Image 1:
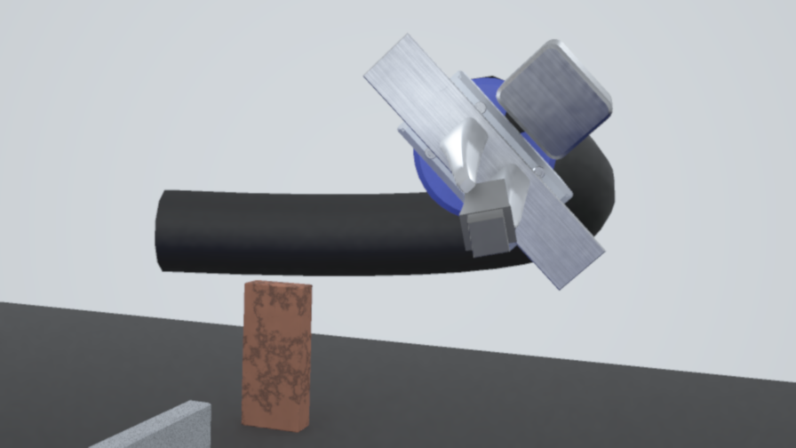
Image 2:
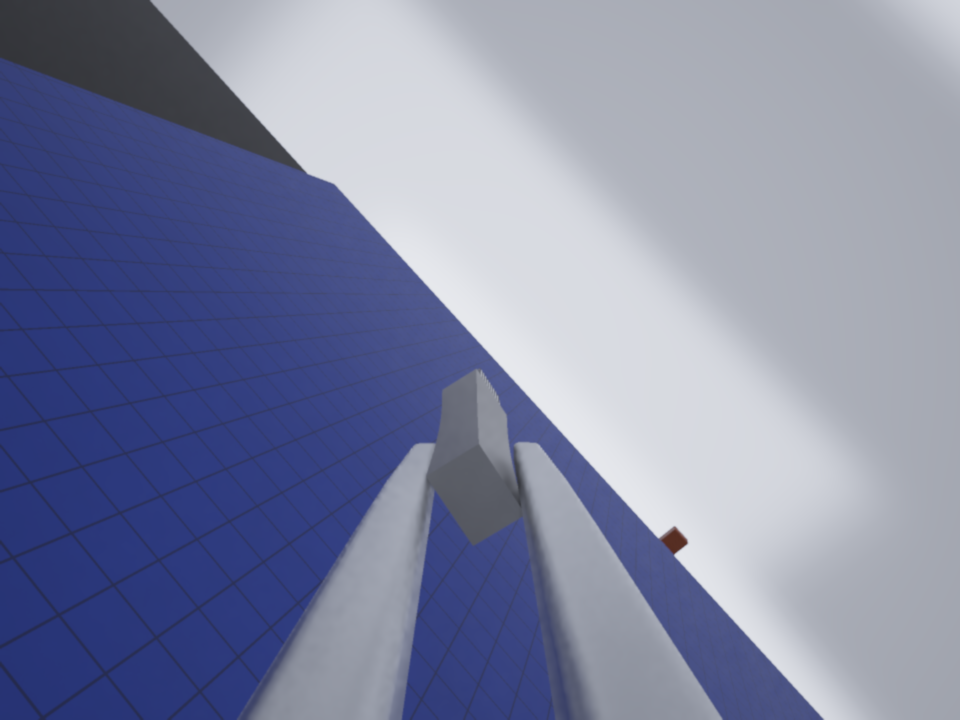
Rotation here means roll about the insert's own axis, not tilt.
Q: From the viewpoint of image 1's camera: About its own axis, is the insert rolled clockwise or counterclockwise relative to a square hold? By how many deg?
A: clockwise, 32 degrees
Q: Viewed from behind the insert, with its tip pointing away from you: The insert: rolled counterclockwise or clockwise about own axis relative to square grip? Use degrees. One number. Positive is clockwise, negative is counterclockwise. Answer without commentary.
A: -32
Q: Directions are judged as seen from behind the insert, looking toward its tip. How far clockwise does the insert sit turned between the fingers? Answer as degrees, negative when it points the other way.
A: -32
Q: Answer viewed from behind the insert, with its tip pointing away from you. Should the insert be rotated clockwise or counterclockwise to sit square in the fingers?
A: clockwise
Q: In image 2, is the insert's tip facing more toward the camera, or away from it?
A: away
